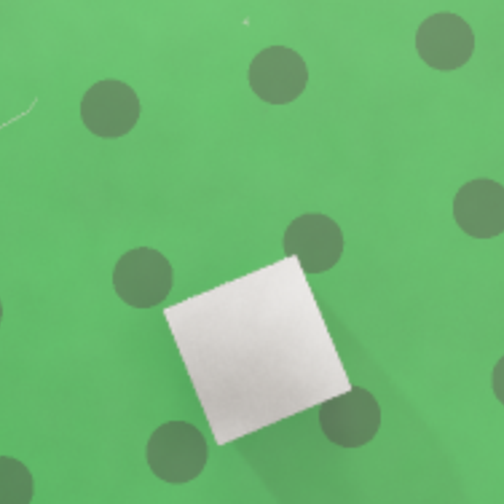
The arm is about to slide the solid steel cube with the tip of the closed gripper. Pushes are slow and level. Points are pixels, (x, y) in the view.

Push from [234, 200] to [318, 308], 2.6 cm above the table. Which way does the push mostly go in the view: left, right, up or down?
down

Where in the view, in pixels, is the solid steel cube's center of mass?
[255, 345]

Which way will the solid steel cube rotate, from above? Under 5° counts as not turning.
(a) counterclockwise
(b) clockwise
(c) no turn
b
